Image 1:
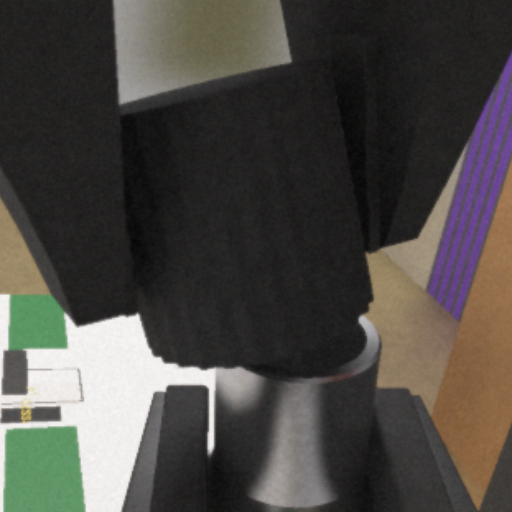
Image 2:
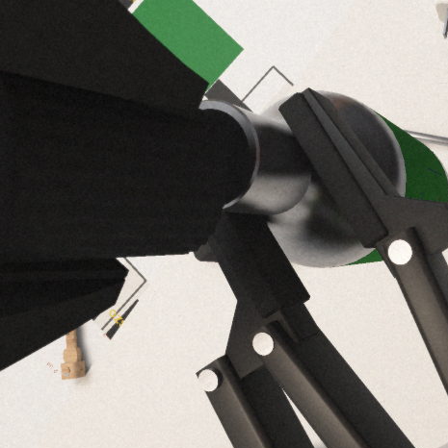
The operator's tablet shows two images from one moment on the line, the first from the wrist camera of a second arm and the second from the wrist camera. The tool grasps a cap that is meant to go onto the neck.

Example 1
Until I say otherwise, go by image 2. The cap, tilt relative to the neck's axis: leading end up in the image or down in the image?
Up
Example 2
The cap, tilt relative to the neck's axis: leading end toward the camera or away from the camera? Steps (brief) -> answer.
If it were straight, the cap would be seen about 43° from end-on
It's seen about 59° from end-on
Its back end leans 59 - 43 = 16° away from the camera, so its leading end points toward the camera
Answer: Toward
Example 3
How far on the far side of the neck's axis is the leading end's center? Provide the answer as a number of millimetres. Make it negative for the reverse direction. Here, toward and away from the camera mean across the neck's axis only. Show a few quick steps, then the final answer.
Image 2: leading end at [179, 179], neck at [209, 154]
Image 1: leading end at [259, 313], neck at [298, 332]
Let g be the gap along the axis, d the offset away from image 2's camera, and s the offset downward in image 2
s ≈ 5.1 mm
In image 2 it looks 3.6 mm out along the axis: 0.65 g + 0.76 d - 0.03 s = 3.6
In image 1 it looks -4.4 mm across the axis (right is positive): -0.8 d - 0.6 s = -4.4
Solving: g = 3.8 mm, d = 1.7 mm
Answer: 1.7
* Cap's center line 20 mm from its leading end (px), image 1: [215, 135]
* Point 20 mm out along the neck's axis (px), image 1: [310, 165]
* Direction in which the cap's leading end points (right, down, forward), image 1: [0.23, 0.92, 0.31]
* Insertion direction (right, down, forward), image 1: [-0.03, 0.90, 0.44]
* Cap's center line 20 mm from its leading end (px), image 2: [25, 165]
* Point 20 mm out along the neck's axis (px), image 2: [98, 128]
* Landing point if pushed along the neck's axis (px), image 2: [196, 181]
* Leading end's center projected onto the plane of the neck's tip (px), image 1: [257, 342]
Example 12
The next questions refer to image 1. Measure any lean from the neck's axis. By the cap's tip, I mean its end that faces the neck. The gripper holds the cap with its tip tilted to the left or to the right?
The tip is tilted to the right.
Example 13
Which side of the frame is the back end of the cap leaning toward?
Left
